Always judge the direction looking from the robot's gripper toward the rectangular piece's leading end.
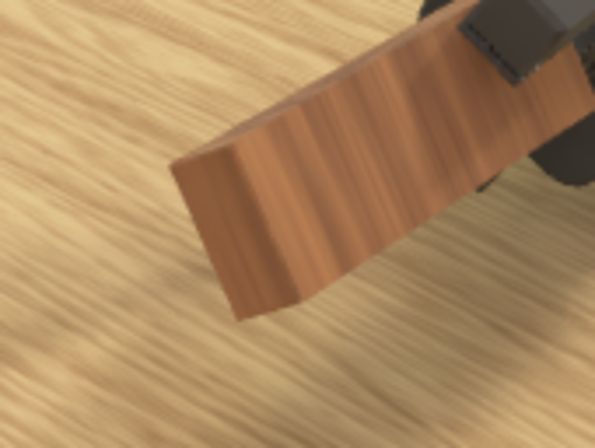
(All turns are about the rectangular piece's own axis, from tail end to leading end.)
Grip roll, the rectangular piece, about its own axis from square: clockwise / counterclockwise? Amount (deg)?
counterclockwise, 23°

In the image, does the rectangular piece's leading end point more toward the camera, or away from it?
toward

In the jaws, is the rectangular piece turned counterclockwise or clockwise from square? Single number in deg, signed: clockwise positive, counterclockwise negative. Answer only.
-23
